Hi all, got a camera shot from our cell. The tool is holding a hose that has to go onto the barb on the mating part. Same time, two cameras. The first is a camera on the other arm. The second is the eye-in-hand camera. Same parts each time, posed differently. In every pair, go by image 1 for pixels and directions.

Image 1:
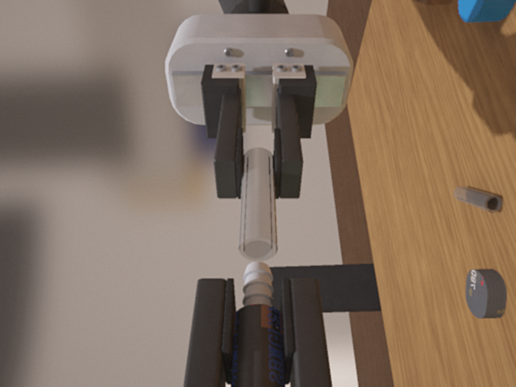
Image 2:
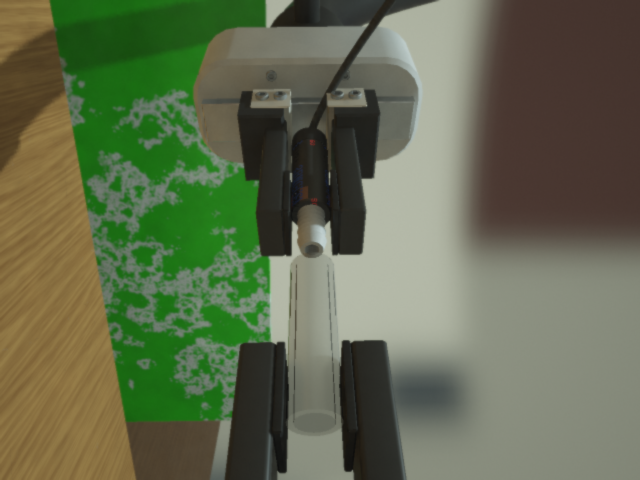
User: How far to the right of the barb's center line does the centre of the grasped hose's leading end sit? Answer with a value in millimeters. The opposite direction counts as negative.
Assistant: 0.0
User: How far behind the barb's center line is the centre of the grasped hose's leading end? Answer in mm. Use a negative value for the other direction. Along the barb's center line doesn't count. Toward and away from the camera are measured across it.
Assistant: -0.2

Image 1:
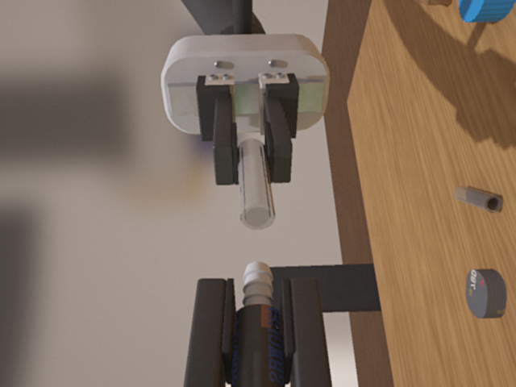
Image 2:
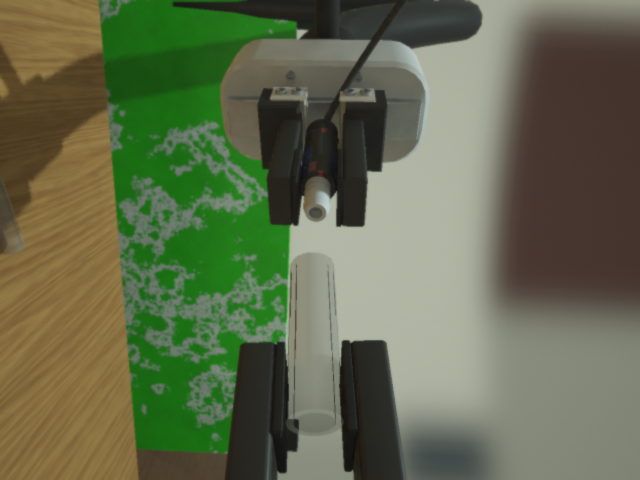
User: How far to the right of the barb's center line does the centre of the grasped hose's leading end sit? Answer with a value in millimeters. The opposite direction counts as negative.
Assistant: 0.0
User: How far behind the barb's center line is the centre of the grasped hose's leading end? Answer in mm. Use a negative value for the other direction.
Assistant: 2.9

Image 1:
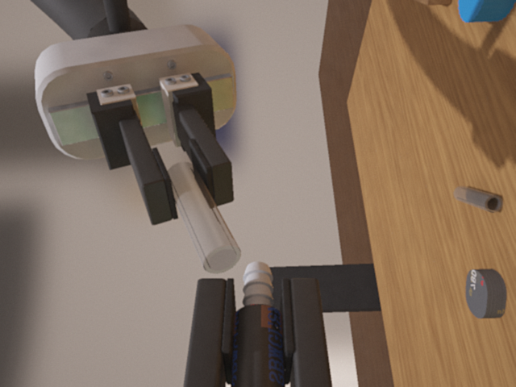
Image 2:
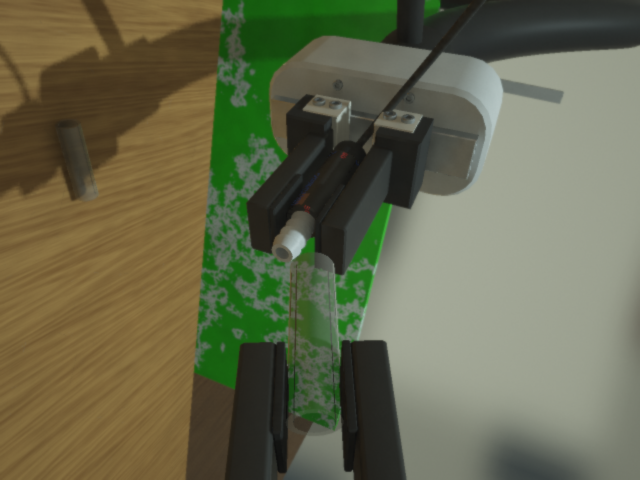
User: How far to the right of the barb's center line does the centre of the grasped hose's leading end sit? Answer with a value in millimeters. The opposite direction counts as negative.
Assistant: -12.7
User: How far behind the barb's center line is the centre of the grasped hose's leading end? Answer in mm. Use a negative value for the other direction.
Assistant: -0.3

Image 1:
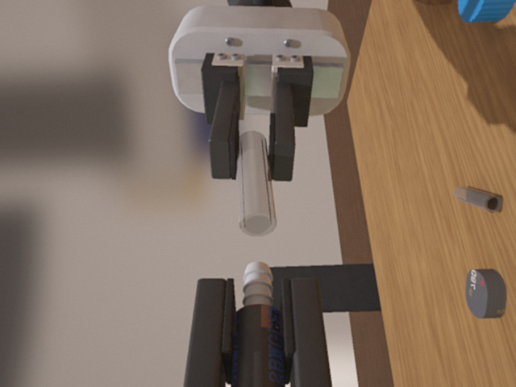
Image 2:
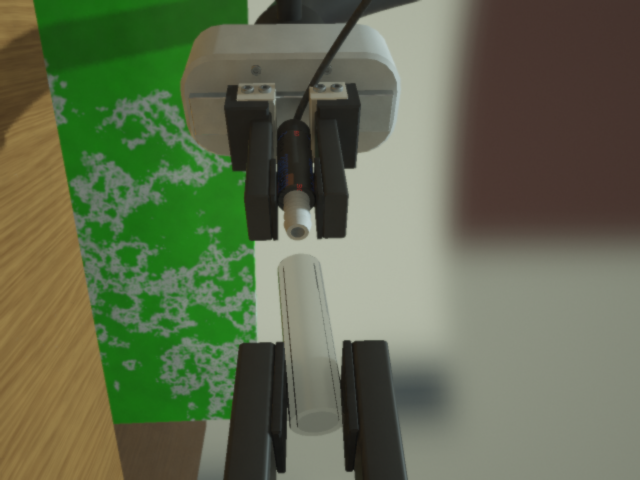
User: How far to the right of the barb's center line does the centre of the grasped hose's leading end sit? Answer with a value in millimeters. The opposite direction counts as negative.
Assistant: 0.0
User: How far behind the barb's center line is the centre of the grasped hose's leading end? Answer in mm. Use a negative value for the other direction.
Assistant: -1.4

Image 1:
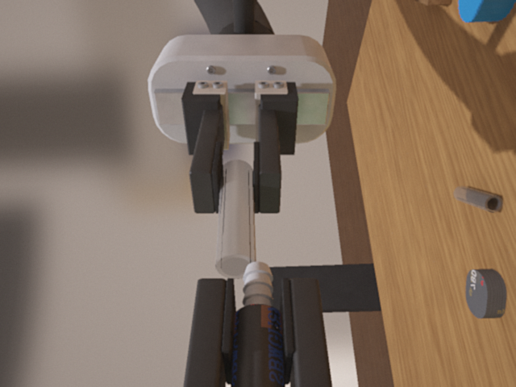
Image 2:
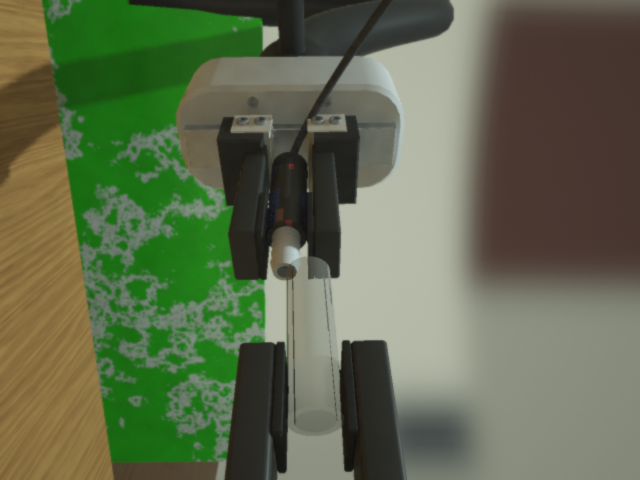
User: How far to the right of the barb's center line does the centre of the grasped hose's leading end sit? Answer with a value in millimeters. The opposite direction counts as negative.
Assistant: -7.8

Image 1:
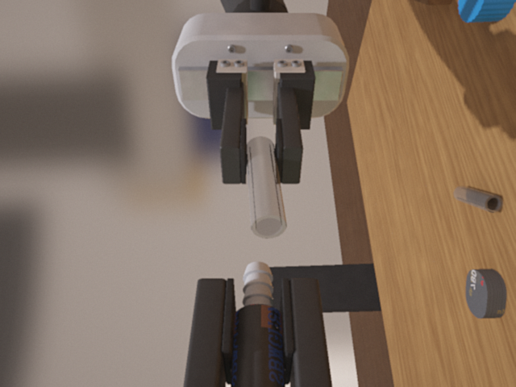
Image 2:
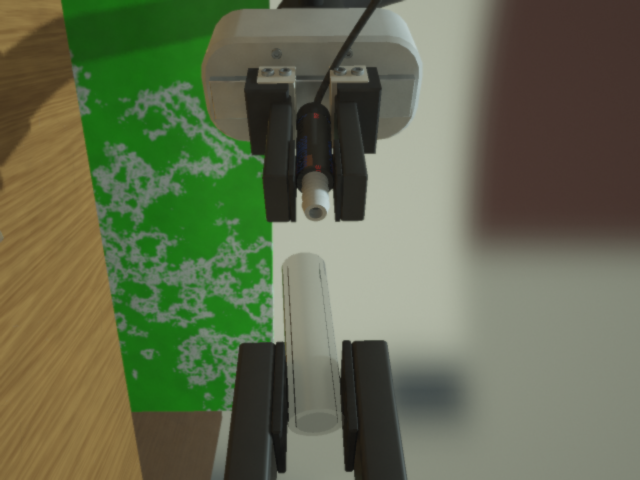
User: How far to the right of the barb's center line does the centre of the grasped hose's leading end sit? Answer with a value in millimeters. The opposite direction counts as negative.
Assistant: 4.4
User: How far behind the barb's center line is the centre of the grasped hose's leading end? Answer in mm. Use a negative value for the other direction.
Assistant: 4.0
